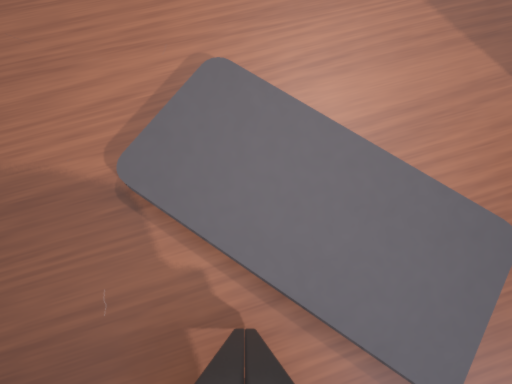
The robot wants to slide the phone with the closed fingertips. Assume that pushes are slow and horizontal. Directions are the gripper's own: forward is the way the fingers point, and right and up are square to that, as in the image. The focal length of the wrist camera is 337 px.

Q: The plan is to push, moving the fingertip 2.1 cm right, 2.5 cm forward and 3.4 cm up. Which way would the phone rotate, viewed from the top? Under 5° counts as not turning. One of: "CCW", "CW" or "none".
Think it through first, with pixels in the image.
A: The push goes from (244, 332) to (297, 222).
In the image, it goes mostly up.
The center of mass is at (311, 204).
The push's line passes through the center of mass.
Pushing up, through the center of mass, slides it with almost no turn.
Answer: none

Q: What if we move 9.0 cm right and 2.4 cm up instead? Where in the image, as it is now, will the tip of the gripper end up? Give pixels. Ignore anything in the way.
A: (493, 278)

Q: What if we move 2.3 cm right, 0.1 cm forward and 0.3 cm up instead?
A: (304, 323)

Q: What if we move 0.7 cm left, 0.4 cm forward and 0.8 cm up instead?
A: (225, 307)
